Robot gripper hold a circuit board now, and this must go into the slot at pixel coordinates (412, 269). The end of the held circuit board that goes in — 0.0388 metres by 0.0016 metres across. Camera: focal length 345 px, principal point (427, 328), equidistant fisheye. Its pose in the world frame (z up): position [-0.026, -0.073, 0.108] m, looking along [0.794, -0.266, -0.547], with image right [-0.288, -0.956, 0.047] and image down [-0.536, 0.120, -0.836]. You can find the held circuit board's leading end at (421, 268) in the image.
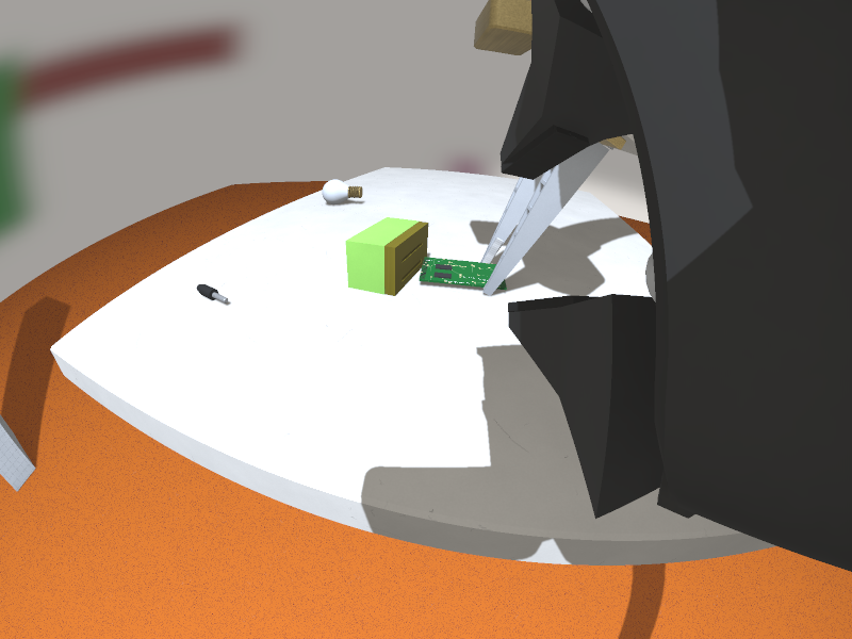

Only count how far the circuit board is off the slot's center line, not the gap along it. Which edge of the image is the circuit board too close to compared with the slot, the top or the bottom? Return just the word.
top
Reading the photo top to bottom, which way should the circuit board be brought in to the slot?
Toward the bottom
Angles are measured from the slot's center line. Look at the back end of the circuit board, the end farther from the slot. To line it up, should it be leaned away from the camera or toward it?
Toward it
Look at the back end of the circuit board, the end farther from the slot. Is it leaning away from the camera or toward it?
Away
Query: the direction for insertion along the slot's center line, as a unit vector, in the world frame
[0.58, 0.81, 0.00]
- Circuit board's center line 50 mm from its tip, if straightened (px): (488, 280)
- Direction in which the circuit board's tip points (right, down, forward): [-0.99, -0.10, 0.04]
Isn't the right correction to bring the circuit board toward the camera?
Yes
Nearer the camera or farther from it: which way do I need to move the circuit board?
Nearer the camera.
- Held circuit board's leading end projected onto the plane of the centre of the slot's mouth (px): (415, 267)
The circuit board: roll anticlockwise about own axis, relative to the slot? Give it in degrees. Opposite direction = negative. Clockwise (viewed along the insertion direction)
2
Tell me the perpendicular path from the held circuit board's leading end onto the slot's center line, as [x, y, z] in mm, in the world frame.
[-6.2, 4.4, 1.0]
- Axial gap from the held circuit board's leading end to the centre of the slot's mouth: 5 mm
